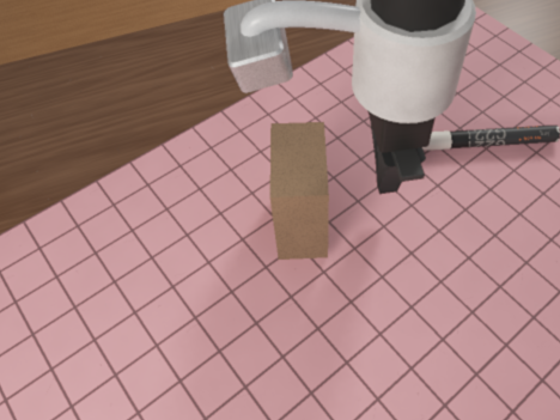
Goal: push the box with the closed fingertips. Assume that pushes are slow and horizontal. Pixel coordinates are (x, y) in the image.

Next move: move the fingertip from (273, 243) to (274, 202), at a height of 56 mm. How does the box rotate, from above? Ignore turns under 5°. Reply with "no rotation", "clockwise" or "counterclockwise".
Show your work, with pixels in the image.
In the image, it goes mostly up.
The center of mass is at (300, 193). Projected to the push's height, it's at (300, 184).
The push's line passes left of the center of mass.
Pushing up, left of the center of mass, turns it clockwise.
Answer: clockwise
